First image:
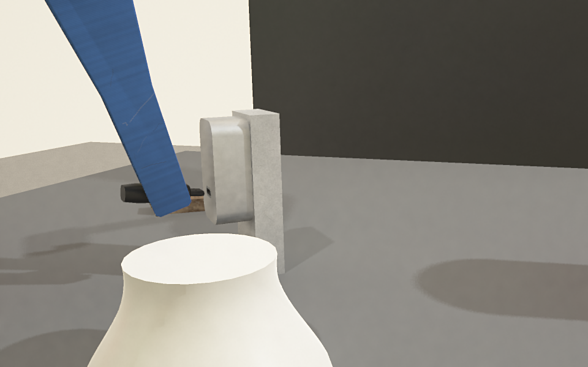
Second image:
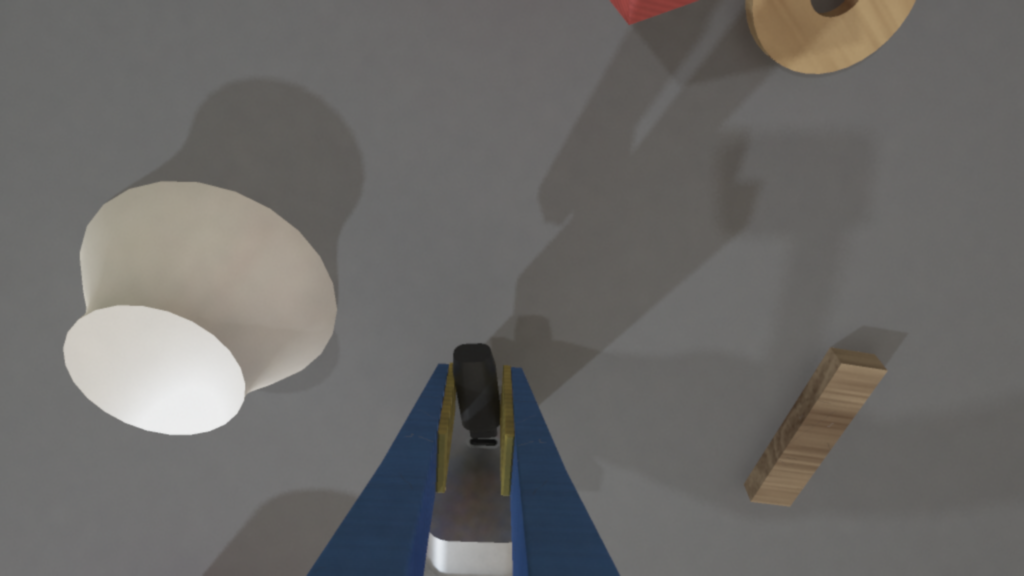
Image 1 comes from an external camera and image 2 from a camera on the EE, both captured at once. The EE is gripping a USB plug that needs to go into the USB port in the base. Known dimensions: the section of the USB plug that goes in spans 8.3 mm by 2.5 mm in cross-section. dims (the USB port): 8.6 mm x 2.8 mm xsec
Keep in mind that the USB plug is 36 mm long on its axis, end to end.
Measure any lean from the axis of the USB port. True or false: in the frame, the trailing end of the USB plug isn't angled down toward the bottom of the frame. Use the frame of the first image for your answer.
True
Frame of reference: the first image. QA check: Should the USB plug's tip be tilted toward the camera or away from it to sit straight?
The tip should be tilted 9° toward the camera.
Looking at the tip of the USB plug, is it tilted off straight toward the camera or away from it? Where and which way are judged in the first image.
Away
